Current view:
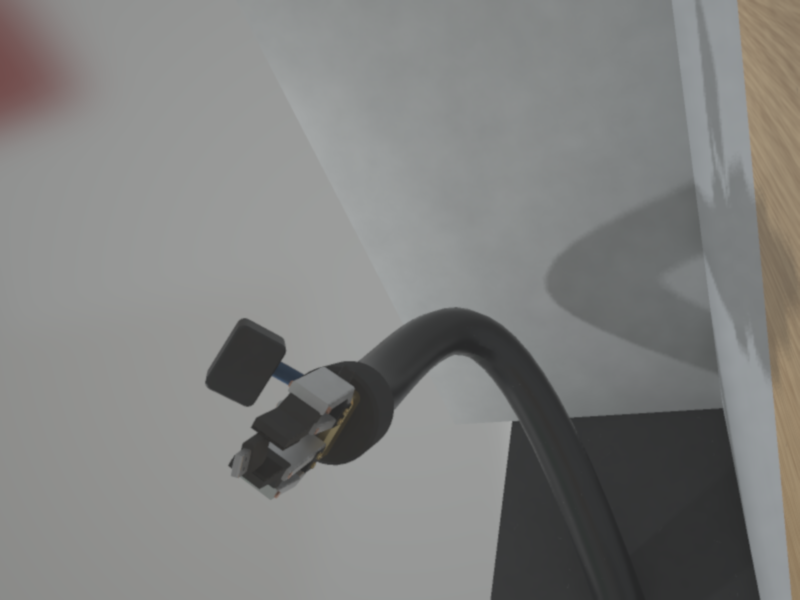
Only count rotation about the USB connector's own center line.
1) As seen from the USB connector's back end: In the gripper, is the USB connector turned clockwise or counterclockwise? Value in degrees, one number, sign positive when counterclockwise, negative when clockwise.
-18
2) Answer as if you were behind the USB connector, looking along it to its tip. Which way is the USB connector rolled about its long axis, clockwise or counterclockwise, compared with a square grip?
clockwise
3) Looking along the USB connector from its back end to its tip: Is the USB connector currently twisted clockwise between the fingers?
yes
